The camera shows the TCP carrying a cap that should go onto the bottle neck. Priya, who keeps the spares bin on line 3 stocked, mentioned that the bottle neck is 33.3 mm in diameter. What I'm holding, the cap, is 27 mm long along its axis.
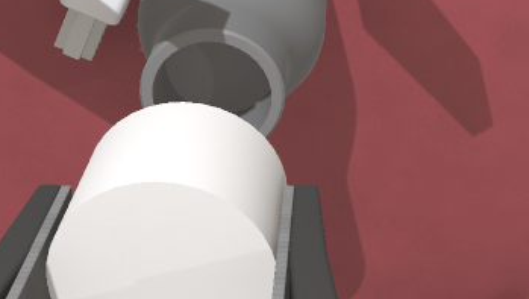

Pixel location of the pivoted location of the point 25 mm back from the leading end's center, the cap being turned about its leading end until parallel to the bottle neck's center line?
(164, 274)
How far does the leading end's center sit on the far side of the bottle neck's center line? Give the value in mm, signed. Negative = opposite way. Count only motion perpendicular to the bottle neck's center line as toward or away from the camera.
0.5
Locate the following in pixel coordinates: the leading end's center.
(187, 190)
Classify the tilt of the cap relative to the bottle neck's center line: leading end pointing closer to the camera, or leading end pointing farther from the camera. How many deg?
0°
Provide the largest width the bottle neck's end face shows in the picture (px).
140 px
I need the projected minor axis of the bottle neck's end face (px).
123 px
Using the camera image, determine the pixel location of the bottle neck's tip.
(211, 96)
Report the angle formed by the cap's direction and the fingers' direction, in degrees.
0°
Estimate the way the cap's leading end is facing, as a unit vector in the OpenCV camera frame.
[0.00, -0.35, 0.94]
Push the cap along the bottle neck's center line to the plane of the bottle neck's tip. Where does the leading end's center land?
(212, 98)
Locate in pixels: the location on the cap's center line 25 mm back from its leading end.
(164, 274)
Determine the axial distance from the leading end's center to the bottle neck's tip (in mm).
37.3 mm
